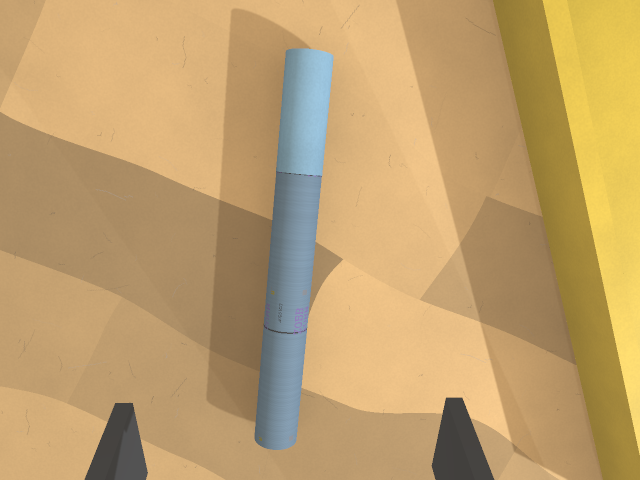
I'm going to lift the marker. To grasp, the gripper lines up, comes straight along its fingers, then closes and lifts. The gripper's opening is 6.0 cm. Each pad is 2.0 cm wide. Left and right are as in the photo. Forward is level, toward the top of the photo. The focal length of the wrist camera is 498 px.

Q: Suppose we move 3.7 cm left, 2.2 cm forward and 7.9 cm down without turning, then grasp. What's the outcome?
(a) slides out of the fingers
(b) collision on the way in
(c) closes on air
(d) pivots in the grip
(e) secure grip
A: b

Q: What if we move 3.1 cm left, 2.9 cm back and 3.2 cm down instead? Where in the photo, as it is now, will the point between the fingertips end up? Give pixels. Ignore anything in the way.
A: (180, 470)

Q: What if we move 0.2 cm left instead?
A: (280, 433)

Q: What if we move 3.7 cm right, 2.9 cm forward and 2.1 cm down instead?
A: (446, 269)

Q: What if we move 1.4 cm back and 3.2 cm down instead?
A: (292, 416)
